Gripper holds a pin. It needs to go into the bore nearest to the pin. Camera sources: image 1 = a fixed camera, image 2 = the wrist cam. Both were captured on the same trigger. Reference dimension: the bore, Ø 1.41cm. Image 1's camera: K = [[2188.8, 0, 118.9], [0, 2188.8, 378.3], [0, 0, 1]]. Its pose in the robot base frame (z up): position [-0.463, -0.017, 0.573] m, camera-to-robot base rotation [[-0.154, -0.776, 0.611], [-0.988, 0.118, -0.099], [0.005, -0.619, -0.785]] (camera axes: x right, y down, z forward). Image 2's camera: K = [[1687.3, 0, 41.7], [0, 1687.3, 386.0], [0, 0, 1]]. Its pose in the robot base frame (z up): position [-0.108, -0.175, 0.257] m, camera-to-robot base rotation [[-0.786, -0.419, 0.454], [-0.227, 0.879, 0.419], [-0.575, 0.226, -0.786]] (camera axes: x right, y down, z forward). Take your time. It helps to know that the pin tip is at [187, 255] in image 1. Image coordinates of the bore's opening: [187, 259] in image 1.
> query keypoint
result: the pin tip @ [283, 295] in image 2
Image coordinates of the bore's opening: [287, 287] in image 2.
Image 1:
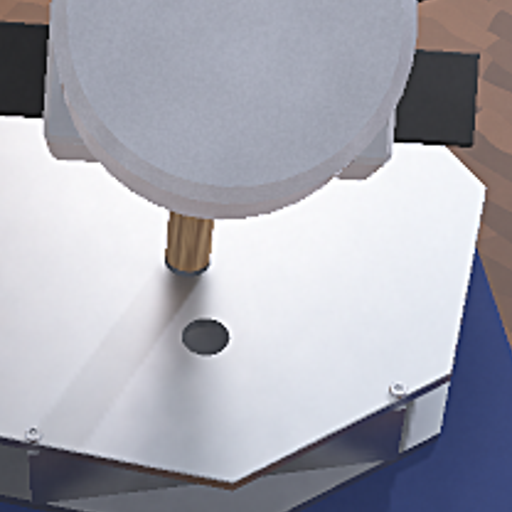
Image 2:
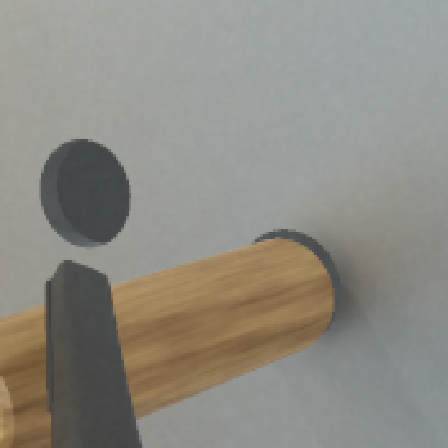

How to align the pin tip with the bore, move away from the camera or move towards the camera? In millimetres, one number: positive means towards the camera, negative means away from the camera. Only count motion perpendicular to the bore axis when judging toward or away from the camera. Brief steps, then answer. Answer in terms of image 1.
Image 1: tip at [187, 255], bore at [187, 259]
Image 2: tip at [283, 295], bore at [287, 287]
Let g be the gap along the axis, d the offset away from image 1's camera, and s the offset to the right in image 1
s ≈ 0.0 mm
In image 1 it looks 1.1 mm out along the axis: 0.66 g + 0.75 d = 1.1
In image 2 it looks 0.7 mm across the axis (down is positive): -0.81 d - 0.58 s = 0.7
Solving: g = 2.6 mm, d = -0.9 mm
Answer: -0.9

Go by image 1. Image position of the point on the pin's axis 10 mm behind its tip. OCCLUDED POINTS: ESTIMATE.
[190, 233]

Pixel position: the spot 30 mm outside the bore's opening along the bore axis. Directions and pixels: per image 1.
[190, 191]

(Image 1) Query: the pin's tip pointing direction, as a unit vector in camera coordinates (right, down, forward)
[-0.04, 0.62, 0.79]

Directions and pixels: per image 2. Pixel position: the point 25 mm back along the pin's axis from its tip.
[178, 332]

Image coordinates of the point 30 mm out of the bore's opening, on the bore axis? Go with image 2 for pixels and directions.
[157, 338]

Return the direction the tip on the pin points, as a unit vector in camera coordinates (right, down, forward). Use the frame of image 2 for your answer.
[0.56, -0.20, 0.80]

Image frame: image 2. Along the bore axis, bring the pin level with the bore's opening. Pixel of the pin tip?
[292, 291]

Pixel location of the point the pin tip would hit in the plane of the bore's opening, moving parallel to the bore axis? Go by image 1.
[187, 261]
